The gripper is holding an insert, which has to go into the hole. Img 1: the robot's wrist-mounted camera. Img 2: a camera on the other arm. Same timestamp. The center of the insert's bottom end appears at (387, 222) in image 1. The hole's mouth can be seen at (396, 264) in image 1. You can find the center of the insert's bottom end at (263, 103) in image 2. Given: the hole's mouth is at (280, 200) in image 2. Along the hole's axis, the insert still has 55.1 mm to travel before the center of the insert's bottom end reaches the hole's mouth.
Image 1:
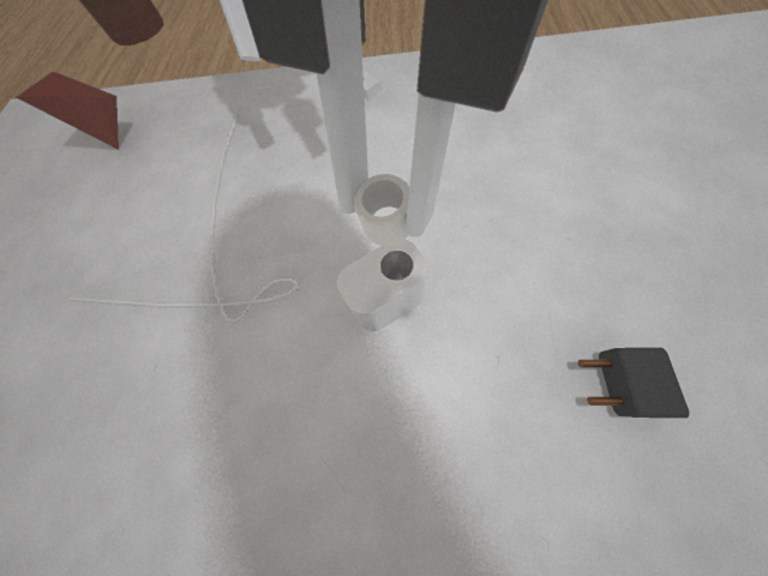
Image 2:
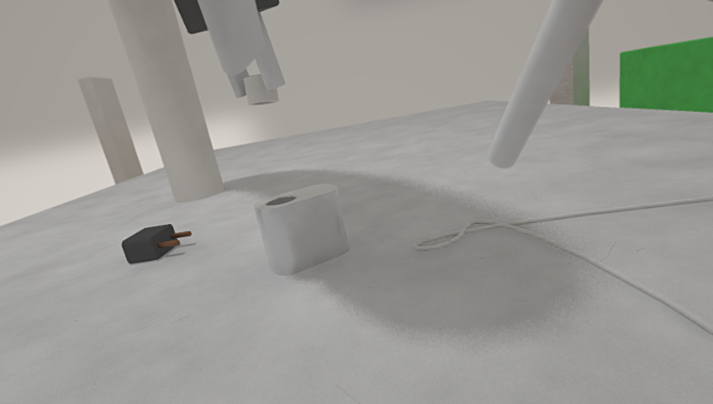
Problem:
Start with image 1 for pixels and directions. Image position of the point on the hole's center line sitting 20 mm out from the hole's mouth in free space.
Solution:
(394, 245)
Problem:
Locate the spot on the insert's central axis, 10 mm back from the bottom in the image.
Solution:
(384, 206)
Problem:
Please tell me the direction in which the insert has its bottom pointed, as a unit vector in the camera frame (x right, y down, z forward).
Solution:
[0.13, 0.28, 0.95]
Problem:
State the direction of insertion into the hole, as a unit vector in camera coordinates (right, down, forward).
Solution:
[0.09, 0.37, 0.92]
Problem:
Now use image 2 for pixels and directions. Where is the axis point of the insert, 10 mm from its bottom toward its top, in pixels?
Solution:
(260, 84)
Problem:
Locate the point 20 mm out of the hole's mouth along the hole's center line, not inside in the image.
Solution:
(272, 166)
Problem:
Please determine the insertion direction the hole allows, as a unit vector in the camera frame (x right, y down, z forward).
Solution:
[0.17, 0.95, 0.27]
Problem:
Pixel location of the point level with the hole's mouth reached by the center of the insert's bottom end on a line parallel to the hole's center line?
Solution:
(285, 195)
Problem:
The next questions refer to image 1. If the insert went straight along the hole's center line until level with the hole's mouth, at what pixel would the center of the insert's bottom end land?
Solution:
(396, 284)
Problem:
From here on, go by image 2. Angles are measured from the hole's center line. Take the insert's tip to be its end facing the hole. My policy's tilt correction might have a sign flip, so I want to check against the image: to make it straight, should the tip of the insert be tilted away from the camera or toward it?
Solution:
The tip should be tilted away from the camera.
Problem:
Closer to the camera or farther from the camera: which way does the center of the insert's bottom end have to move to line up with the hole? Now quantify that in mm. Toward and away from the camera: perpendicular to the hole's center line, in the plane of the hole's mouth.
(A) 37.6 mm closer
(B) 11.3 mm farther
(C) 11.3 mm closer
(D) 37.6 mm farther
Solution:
C
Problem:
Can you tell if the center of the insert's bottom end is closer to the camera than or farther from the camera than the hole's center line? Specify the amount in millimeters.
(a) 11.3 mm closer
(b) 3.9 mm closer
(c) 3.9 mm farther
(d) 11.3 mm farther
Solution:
d
